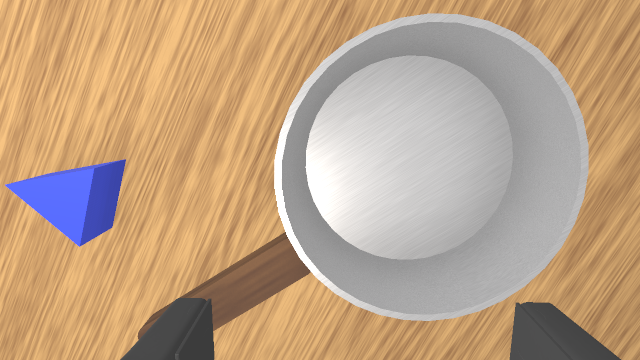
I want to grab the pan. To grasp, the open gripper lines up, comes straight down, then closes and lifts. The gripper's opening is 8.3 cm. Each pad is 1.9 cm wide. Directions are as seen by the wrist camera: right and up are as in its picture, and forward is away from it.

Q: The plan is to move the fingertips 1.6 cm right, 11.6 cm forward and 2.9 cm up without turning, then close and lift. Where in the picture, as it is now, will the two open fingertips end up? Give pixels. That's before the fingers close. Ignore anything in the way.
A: (295, 202) and (441, 203)

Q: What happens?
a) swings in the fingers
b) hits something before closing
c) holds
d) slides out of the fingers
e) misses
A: b

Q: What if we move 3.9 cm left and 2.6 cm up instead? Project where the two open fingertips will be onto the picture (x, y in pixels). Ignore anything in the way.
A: (73, 236) and (371, 239)

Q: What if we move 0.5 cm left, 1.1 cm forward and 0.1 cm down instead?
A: (205, 317) and (476, 321)
